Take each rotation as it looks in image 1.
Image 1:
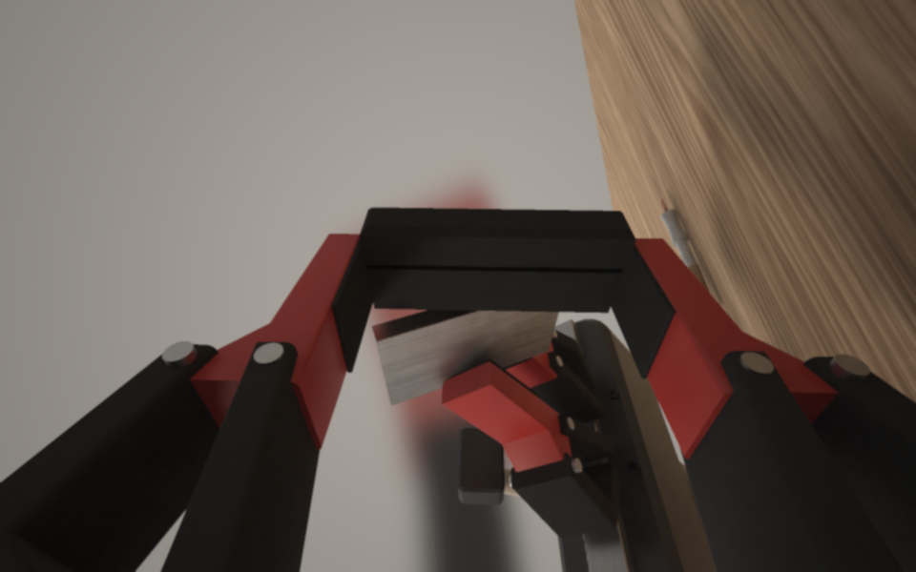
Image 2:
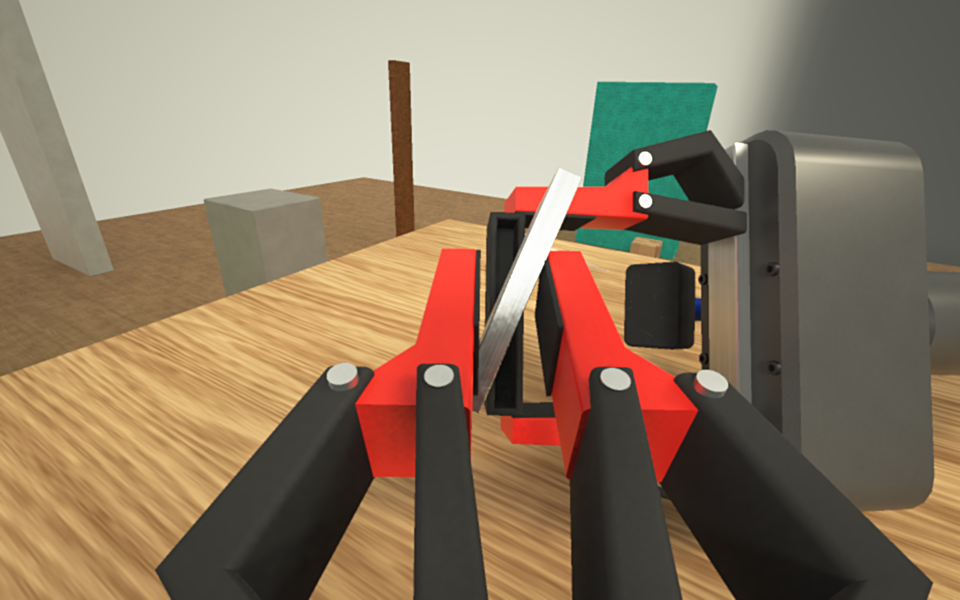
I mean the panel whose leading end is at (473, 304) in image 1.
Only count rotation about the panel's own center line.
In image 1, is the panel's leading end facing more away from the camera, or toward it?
Toward

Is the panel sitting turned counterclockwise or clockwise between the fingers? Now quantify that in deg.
Counterclockwise, 23°
